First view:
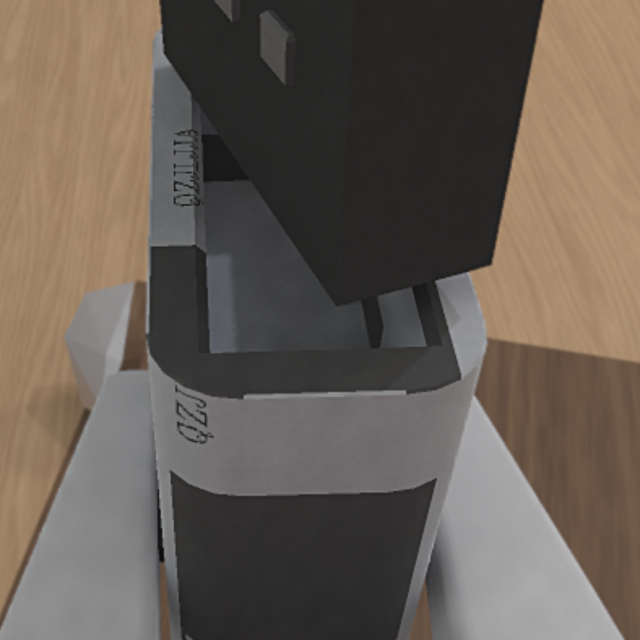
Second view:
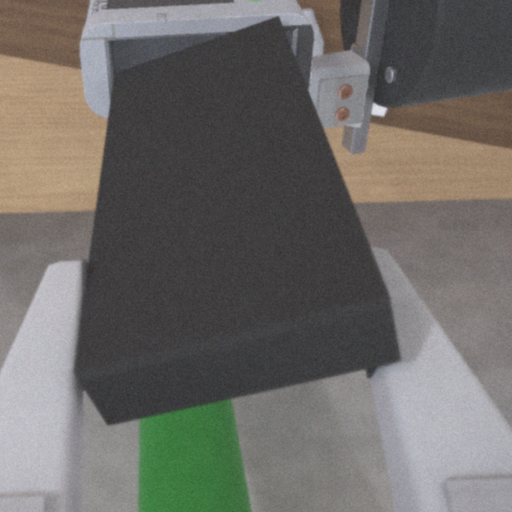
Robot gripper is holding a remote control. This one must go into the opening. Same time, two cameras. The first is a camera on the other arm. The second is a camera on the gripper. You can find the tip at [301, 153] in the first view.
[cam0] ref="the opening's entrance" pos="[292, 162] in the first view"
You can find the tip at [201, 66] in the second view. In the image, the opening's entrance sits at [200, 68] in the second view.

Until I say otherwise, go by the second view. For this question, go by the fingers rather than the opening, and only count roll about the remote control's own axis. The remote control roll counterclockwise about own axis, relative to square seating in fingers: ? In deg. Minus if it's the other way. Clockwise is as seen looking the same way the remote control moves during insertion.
17.3
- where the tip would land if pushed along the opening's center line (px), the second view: [201, 65]
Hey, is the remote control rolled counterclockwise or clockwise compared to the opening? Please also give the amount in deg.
counterclockwise, 17.3°
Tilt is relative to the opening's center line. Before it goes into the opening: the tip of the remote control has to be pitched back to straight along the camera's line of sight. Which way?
Away from the lens
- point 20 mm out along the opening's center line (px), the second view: [206, 97]
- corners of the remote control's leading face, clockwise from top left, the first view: [177, 65], [272, 44], [470, 271], [342, 305]
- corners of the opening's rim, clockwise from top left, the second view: [107, 41], [293, 31], [288, 93], [113, 102]
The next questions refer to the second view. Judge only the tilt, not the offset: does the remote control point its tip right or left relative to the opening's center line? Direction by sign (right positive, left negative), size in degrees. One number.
1.8
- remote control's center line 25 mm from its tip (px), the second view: [205, 107]
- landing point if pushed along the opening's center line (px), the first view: [301, 162]
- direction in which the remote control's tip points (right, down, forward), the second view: [0.01, -0.64, 0.77]
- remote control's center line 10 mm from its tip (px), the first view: [304, 52]
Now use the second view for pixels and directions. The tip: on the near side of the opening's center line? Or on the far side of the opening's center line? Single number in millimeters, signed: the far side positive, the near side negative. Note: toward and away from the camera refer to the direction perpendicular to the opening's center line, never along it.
-0.8
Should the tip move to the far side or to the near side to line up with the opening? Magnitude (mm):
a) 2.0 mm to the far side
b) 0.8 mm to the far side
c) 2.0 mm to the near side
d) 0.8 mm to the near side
b
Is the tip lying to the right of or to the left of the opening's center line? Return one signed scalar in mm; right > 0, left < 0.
0.2
